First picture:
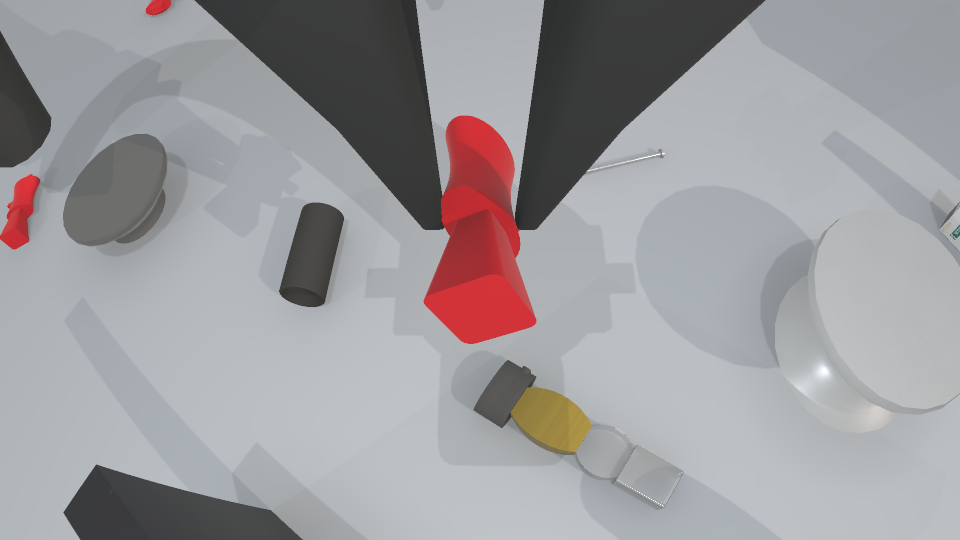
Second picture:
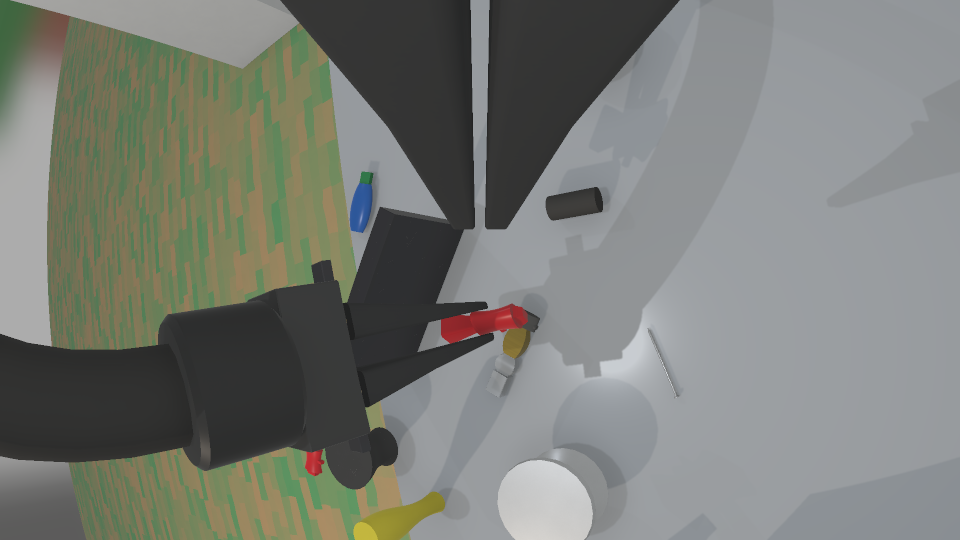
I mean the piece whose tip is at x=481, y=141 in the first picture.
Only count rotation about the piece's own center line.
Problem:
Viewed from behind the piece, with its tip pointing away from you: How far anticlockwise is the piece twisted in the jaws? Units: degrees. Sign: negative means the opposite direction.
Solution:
28
